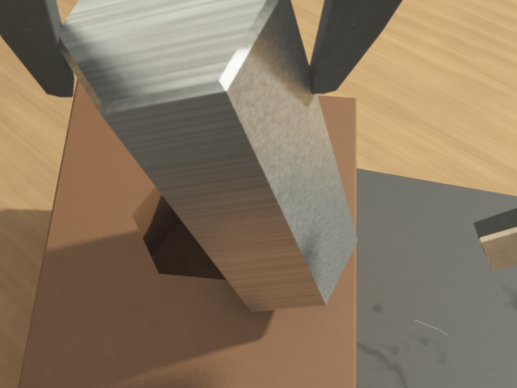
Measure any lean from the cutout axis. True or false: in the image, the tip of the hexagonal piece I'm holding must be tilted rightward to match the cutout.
False
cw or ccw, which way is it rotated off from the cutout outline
ccw
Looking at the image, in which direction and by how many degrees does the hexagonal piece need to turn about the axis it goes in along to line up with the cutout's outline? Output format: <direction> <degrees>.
clockwise 5.9
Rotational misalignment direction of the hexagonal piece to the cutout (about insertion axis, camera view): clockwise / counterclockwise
counterclockwise
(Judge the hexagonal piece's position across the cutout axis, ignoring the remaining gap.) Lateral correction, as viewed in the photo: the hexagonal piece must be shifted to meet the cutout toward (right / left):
Left
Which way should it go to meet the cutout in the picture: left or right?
Left
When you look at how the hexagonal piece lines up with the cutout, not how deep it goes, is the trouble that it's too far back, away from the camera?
No
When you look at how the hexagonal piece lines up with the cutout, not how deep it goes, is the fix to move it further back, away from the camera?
Yes
